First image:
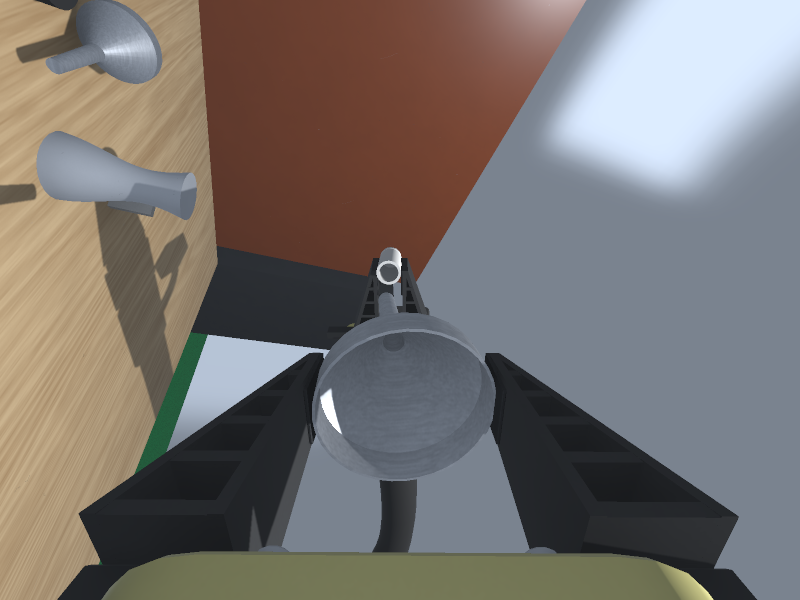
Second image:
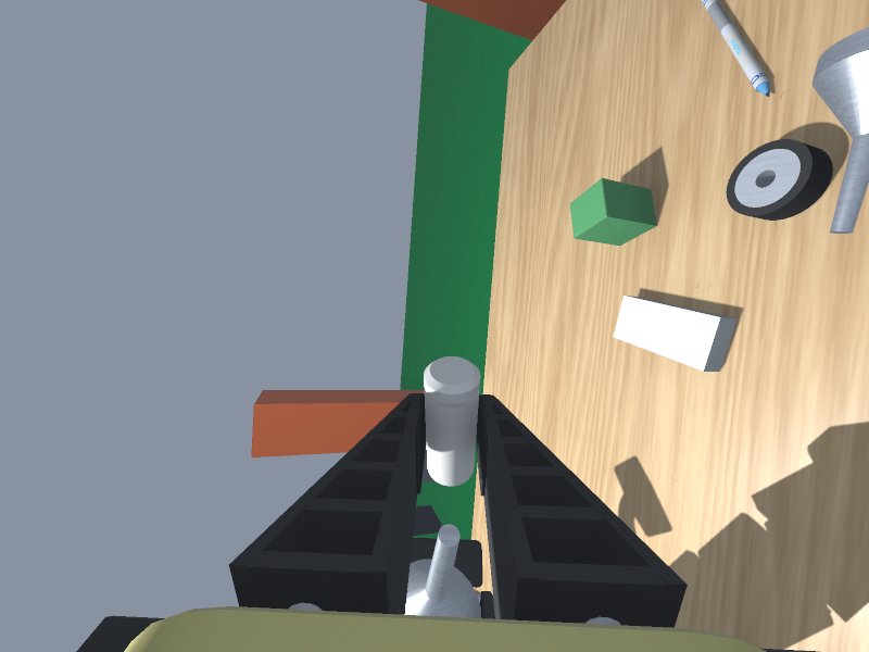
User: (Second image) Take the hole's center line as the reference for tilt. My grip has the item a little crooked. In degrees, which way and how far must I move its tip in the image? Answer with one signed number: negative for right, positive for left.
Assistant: 6°
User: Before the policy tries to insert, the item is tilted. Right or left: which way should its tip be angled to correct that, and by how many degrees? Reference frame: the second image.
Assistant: Left, 6 degrees
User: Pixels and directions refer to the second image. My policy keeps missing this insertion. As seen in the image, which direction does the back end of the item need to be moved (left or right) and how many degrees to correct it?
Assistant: Right, 6 degrees
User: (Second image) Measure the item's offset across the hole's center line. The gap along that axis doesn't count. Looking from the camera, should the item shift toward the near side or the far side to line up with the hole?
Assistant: Far side
